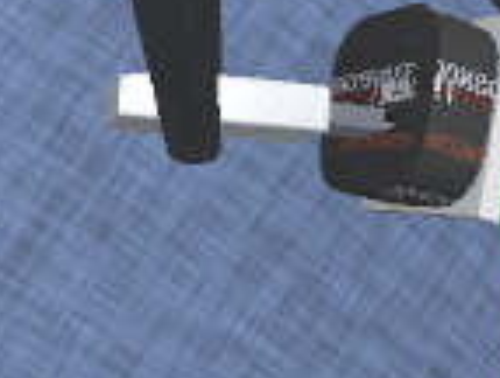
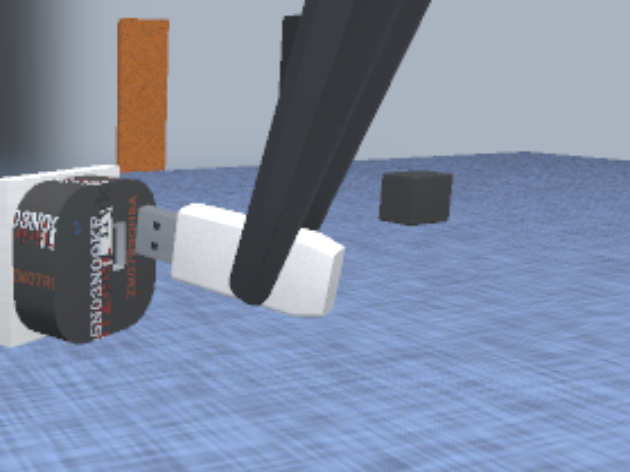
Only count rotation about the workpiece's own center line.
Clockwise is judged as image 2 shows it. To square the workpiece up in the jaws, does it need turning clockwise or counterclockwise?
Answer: Counterclockwise
